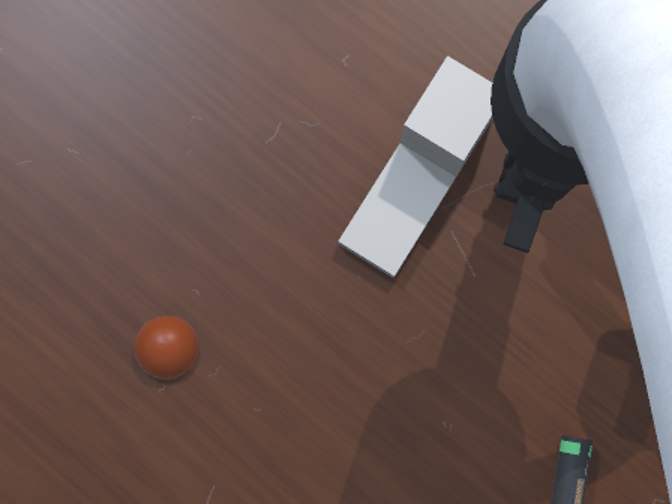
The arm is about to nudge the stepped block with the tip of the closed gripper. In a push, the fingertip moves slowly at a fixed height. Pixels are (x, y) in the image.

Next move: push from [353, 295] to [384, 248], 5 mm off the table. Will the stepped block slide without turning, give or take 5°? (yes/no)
yes
